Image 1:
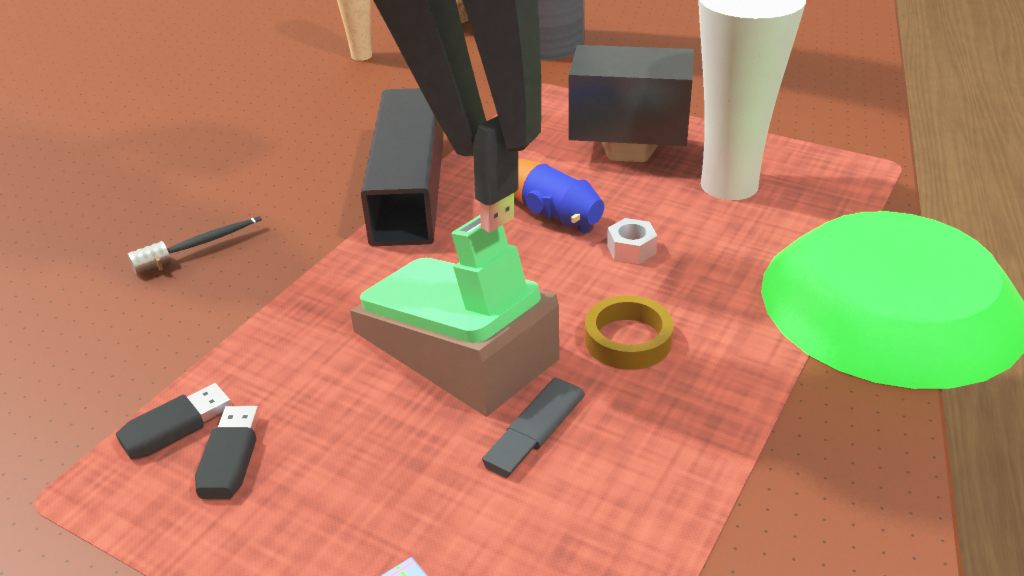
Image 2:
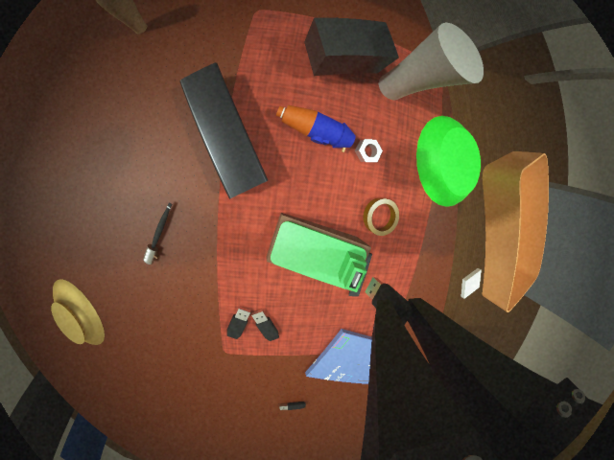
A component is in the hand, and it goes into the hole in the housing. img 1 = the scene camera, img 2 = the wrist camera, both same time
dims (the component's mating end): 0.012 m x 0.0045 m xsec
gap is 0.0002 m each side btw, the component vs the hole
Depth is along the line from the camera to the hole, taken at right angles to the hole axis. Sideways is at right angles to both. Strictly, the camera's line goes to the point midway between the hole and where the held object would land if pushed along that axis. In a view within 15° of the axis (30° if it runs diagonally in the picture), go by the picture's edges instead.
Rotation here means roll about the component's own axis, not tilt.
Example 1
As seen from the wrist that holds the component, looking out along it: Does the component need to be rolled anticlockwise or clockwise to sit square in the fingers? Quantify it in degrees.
24 degrees anticlockwise

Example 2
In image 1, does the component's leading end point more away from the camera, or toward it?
Away

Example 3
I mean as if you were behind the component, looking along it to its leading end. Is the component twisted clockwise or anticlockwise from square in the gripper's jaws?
Clockwise
